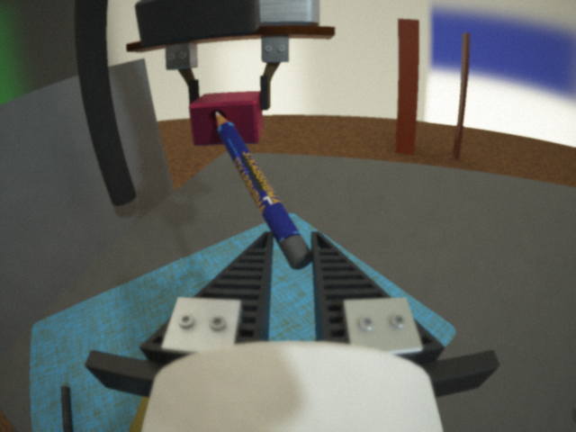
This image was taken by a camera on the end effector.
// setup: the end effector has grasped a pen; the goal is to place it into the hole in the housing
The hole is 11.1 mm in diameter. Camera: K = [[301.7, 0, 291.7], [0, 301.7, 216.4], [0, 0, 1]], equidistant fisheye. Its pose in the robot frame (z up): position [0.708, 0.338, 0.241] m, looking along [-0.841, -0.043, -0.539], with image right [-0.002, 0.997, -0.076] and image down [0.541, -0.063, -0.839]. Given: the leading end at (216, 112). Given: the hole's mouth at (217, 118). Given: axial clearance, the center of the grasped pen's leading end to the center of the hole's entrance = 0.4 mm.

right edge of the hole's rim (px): (226, 118)
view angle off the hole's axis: 21°
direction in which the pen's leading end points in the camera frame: [-0.45, -0.72, 0.52]
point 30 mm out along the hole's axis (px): (204, 134)
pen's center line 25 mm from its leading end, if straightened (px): (205, 125)
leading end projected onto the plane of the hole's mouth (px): (216, 112)

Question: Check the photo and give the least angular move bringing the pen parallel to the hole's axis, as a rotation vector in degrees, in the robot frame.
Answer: [-1, -20, -26]

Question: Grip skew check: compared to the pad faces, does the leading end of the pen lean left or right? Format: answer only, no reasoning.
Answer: left

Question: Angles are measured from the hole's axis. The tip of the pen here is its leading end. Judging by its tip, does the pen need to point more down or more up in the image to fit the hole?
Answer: down

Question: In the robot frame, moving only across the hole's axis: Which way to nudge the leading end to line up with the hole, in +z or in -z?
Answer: -z

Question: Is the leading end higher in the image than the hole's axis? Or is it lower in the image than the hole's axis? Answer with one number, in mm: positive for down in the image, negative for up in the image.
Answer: -4

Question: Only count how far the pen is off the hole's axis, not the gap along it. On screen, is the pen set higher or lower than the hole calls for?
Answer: higher

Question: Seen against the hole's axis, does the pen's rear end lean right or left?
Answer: right

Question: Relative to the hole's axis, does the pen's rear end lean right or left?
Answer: right
